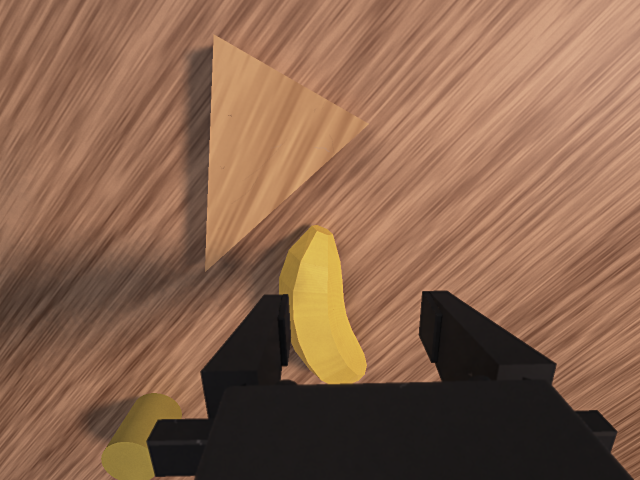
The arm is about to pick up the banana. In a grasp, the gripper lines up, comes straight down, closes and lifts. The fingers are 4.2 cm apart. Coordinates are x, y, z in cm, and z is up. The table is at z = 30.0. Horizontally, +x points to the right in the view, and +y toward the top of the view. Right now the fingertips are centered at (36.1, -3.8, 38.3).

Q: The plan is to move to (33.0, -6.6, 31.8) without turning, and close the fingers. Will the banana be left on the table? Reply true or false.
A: true

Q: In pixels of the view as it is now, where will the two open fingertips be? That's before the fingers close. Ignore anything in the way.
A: (242, 297) and (322, 295)

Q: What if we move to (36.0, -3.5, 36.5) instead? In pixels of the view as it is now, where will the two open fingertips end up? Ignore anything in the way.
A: (291, 285) and (405, 283)

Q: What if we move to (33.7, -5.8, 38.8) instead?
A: (217, 379) and (345, 377)

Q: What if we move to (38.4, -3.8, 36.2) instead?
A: (355, 286) and (465, 284)

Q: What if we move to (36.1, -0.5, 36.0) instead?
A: (292, 200) and (411, 197)
